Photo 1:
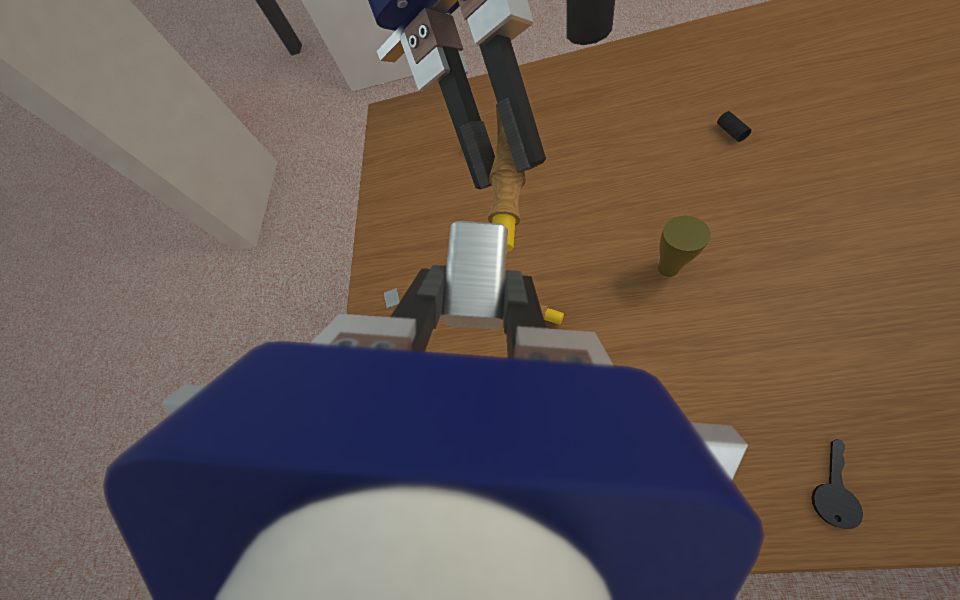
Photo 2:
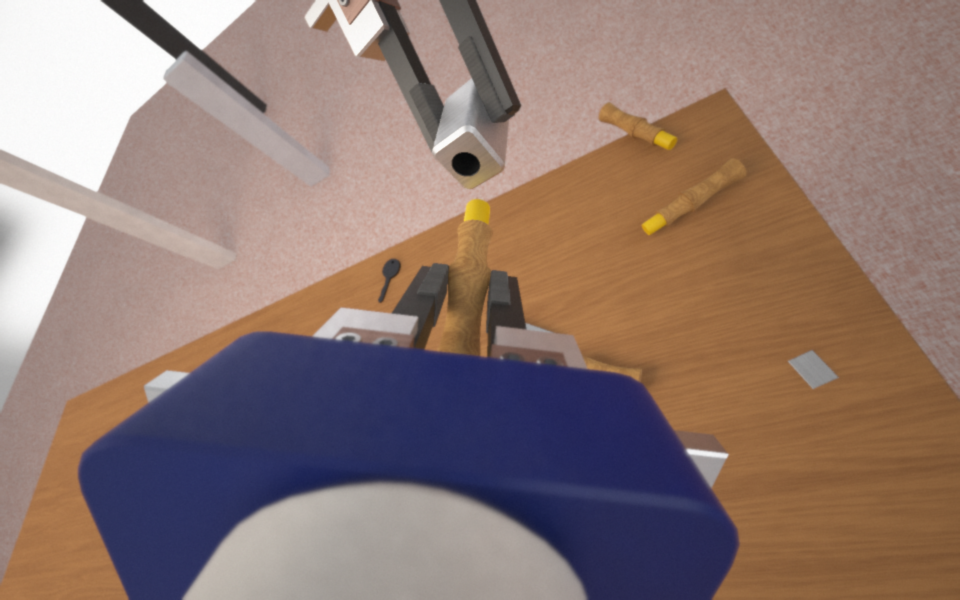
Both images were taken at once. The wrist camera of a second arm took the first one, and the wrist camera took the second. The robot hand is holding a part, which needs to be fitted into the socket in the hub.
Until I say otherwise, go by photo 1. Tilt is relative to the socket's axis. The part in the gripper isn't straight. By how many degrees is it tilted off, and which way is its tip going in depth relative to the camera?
2°, tip toward the camera
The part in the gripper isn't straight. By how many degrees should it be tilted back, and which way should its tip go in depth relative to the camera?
2°, tip away from the camera
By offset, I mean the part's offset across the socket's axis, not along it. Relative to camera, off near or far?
Far
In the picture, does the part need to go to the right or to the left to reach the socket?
It needs to go to the left.
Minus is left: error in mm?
9 mm
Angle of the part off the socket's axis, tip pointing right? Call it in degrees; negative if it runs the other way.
-1
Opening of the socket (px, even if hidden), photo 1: (483, 234)
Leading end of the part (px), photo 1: (501, 247)
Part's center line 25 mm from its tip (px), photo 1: (505, 202)
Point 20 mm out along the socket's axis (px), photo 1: (486, 193)
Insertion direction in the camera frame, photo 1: [-0.07, 0.97, -0.24]
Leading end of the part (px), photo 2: (478, 207)
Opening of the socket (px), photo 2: (465, 164)
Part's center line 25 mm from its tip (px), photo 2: (472, 248)
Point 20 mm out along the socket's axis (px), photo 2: (460, 196)
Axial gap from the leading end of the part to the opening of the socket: 3 mm
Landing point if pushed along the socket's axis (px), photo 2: (478, 203)
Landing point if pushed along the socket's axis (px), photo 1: (501, 253)
